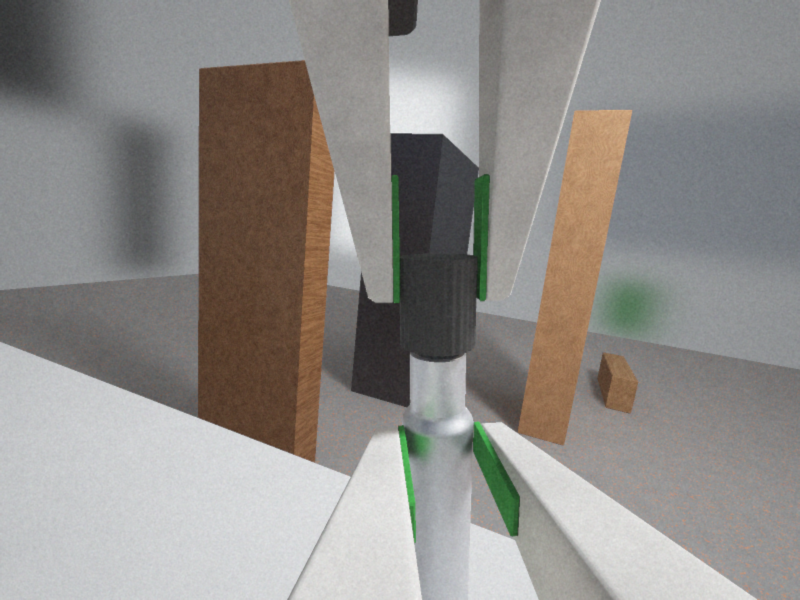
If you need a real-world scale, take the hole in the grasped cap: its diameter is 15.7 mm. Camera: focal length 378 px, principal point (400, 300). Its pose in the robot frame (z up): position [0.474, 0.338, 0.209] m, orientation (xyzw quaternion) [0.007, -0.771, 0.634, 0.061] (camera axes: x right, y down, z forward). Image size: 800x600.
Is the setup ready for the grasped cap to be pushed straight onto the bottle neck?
Yes. It's lined up and straight, so guide it straight on.
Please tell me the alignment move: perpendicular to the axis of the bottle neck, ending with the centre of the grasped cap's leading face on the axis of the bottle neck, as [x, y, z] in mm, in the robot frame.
[-0.1, 0.1, 0.0]
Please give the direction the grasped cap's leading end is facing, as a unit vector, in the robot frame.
[-0.12, -0.01, -0.99]
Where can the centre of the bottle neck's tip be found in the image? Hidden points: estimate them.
(437, 351)
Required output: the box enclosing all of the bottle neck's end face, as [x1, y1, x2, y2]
[409, 342, 466, 361]
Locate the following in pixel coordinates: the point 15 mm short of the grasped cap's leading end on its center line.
(437, 287)
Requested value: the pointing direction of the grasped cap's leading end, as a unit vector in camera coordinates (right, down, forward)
[0.01, 0.98, 0.21]
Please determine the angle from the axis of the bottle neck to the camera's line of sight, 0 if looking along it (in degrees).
70
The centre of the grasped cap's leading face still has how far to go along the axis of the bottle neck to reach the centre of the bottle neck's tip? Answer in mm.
2.1 mm
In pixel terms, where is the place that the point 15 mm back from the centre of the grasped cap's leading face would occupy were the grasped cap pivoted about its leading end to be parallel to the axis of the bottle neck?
(437, 287)
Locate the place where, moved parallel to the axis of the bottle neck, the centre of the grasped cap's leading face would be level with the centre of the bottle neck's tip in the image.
(437, 351)
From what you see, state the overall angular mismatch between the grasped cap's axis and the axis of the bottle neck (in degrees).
0
